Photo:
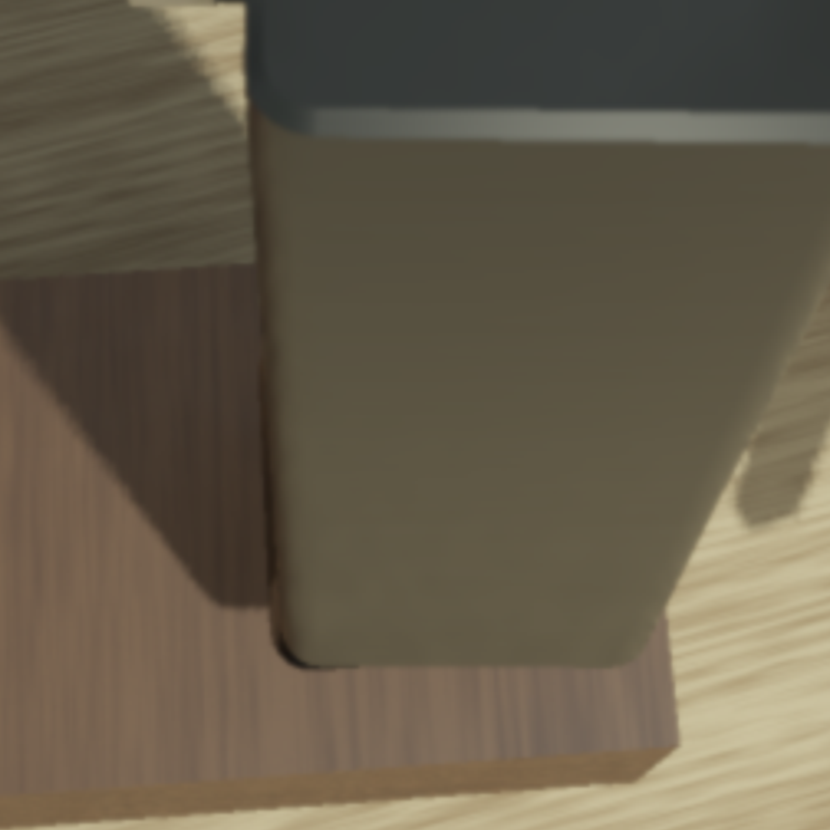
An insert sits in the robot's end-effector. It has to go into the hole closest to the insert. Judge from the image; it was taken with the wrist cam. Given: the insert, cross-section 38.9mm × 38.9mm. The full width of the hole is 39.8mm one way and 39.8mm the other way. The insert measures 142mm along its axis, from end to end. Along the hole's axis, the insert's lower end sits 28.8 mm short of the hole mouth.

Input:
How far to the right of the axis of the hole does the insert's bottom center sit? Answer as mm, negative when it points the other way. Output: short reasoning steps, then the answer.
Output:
Bottom at (464, 485), hole at (430, 488)
Gap along the axis ≈ 28.8 mm
Pushed straight in, it lands at (460, 527)
Its miss has a component of 29.9 px to the right
Scale that way ≈ 8.38 px/mm
Offset = 29.9 / 8.38 = 3.6 mm
So: 3.6
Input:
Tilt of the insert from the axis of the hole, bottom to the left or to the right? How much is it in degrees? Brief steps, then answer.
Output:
Bottom at (464, 485)
50 mm back along its center line: (490, 335)
If it were straight, that would be at (474, 389)
The difference has a component of 17.0 px to the right
At about 11.02 px/mm, that's 17.0 / 11.02 = 1.5 mm
Its rear end leans asin(1.5 / 50) = 2° that way, so its bottom points to the left
So: 2 degrees left
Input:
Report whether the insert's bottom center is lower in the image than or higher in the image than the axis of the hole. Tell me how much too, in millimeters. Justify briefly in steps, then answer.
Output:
Bottom at (464, 485), hole at (430, 488)
Gap along the axis ≈ 28.8 mm
Pushed straight in, it lands at (460, 527)
Its miss has a component of 38.6 px toward the bottom of the picture
Scale that way ≈ 8.53 px/mm
Offset = 38.6 / 8.53 = 4.5 mm
So: 4.5 mm lower
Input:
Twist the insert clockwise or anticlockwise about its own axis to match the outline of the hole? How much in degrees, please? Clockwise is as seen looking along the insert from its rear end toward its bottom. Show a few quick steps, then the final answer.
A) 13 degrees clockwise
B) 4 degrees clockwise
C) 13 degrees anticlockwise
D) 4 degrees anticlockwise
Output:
Across its bottom, its midline runs from (296, 484) to (632, 486)
Matched to the hole, that would run from (296, 495) to (631, 475)
So it's rolled about 4° clockwise
So: D
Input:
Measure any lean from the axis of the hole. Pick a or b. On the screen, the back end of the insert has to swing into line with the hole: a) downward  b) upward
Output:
a
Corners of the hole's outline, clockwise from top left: (256, 335), (579, 313), (612, 649), (271, 674)
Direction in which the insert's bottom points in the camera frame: [-0.03, 0.49, 0.87]
